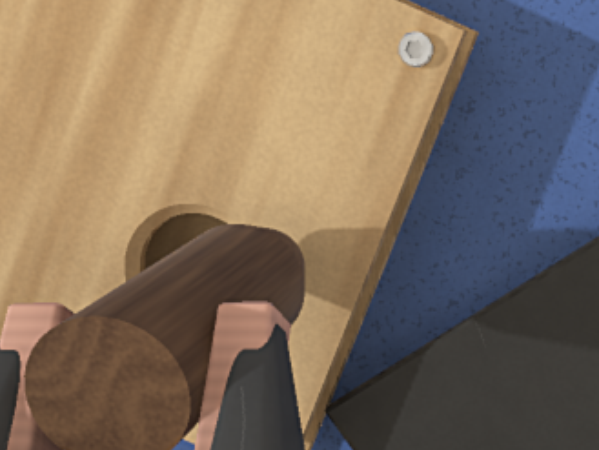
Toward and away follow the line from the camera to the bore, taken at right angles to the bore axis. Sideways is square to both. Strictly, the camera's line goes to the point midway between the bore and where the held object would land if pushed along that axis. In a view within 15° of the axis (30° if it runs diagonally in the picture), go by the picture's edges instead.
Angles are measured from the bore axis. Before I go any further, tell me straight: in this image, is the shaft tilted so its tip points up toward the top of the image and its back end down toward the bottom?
Yes
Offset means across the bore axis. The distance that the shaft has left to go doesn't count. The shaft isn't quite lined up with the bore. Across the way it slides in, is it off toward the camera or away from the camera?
toward
